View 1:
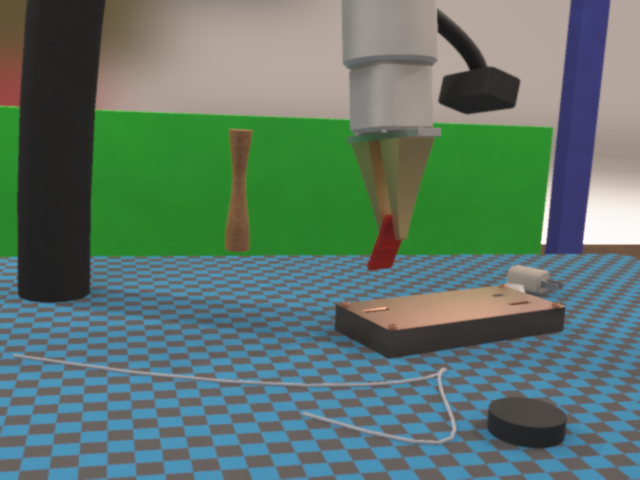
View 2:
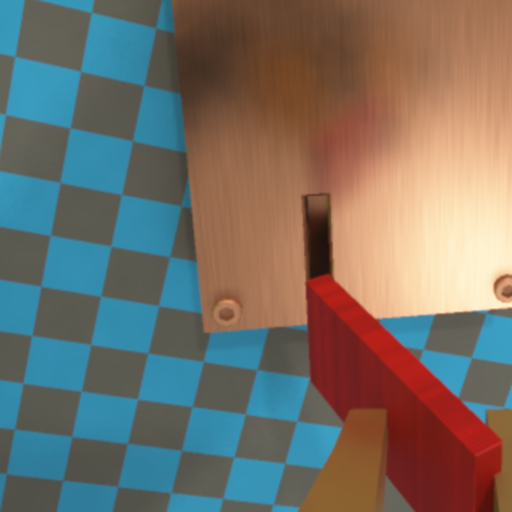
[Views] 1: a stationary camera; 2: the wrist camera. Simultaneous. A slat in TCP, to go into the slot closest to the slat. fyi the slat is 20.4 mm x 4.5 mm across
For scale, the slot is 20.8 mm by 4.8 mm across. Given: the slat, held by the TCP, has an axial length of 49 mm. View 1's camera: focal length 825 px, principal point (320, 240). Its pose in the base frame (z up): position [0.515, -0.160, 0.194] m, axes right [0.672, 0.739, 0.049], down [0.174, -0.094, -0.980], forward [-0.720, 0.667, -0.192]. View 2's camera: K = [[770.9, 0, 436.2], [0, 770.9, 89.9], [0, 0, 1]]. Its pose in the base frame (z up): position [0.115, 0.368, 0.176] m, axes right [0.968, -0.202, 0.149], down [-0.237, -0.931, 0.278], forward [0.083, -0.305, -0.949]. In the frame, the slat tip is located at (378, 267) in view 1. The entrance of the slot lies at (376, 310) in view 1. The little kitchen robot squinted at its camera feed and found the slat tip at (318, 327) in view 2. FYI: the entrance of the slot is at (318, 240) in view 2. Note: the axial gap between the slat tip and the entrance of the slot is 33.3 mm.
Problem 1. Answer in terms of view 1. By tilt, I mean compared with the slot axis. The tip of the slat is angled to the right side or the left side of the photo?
It is angled to the left side.
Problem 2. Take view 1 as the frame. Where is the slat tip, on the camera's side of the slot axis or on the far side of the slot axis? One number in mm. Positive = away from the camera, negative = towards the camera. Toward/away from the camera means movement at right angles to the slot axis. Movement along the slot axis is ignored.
-0.1
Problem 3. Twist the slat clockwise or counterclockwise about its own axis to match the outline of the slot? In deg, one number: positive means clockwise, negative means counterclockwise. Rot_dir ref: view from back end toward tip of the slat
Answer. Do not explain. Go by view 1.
0.0
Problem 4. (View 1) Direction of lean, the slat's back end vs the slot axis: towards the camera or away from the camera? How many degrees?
towards, 21.9°
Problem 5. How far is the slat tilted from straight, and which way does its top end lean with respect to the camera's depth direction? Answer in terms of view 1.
21.9 degrees, top end toward the camera
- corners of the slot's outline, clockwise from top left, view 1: (363, 310), (385, 307), (389, 309), (366, 312)
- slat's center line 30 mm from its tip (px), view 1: (390, 236)
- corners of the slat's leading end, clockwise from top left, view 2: (304, 280), (327, 273), (331, 371), (309, 380)
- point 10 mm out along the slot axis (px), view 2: (318, 262)
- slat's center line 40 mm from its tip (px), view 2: (447, 469)
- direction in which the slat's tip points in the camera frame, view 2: [-0.56, -0.24, 0.79]
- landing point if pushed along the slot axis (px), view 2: (318, 241)
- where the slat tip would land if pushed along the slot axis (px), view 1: (376, 310)
